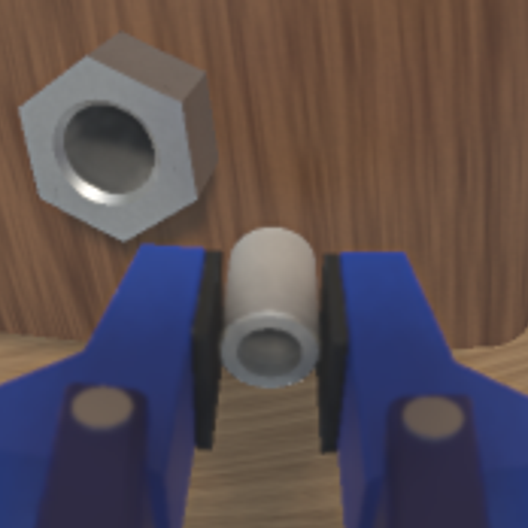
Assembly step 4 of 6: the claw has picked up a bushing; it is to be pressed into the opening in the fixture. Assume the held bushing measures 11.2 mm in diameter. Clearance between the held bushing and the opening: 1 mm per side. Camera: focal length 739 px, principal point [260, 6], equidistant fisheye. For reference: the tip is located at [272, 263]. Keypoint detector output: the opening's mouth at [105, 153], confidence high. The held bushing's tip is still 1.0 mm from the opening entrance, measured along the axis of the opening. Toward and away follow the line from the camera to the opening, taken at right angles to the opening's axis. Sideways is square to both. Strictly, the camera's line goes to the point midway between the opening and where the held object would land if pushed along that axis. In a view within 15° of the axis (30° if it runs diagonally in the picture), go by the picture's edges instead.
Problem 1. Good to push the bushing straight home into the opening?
Not yet. Tilt the bushing's rear end 7.4° left and 4.8° away from the camera, pivoting on its tip. Shift the bushing 26 mm left and 1 mm toward the camera. Then guide it straight in.

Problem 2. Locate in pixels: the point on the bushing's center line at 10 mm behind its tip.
[271, 307]

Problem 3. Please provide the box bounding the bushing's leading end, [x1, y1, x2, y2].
[229, 227, 315, 298]

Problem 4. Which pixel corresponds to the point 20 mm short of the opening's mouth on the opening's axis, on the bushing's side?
[38, 226]

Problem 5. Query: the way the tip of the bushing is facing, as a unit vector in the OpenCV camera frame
[0.03, -0.22, 0.98]

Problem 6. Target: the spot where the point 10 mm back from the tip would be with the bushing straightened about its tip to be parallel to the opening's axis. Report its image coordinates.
[258, 307]

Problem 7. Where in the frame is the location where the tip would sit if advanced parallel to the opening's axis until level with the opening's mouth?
[273, 259]
